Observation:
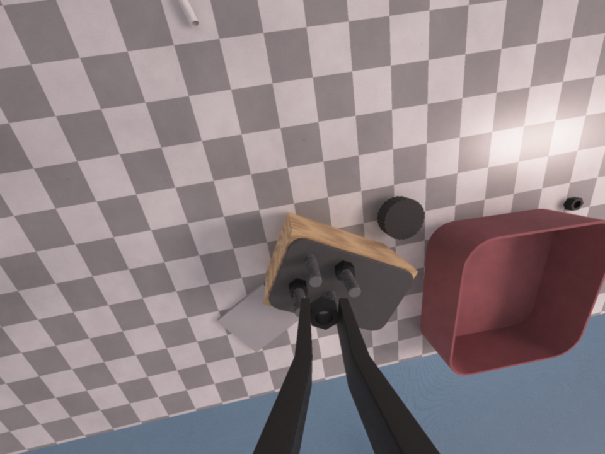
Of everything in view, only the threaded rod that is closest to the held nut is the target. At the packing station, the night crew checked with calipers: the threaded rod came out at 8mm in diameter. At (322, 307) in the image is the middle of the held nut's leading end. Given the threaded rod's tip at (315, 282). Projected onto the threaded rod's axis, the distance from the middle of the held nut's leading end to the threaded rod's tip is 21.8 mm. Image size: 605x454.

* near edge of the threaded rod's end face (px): (314, 276)
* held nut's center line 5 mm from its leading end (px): (323, 315)
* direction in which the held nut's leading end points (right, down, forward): [0.00, -0.38, 0.93]
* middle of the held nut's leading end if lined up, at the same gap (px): (322, 308)
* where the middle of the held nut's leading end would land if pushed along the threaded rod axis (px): (316, 281)
